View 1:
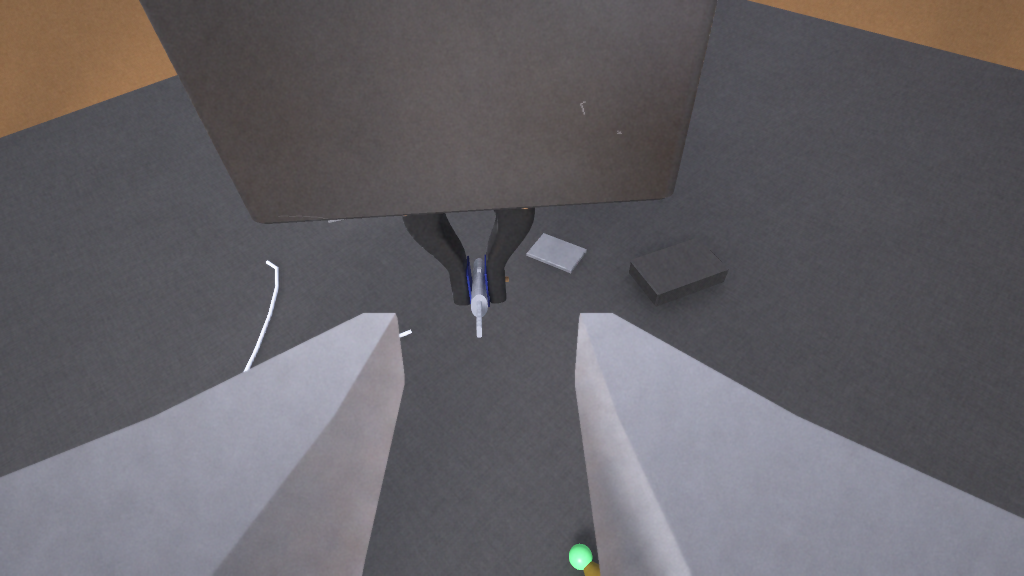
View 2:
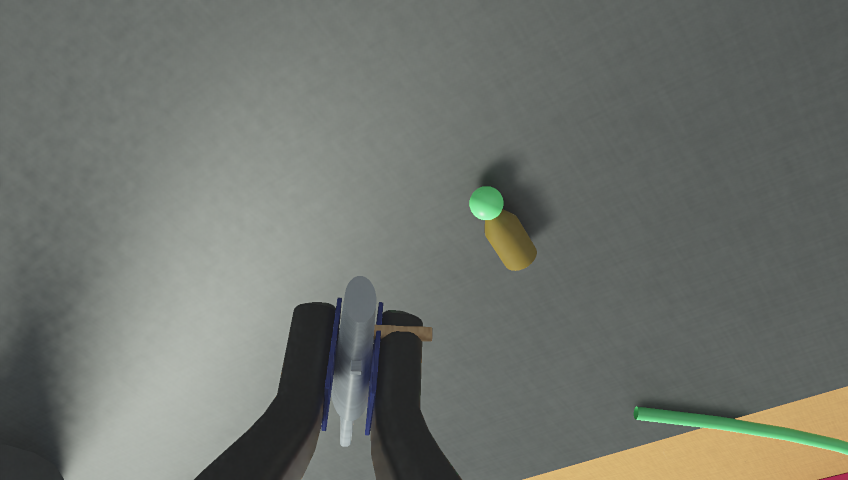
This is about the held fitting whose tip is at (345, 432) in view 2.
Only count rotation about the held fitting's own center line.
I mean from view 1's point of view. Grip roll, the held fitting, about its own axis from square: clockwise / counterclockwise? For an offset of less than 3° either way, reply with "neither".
Clockwise
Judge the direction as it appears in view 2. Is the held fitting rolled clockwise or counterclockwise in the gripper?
Counterclockwise
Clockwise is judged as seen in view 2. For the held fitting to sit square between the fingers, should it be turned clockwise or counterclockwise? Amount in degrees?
5° clockwise
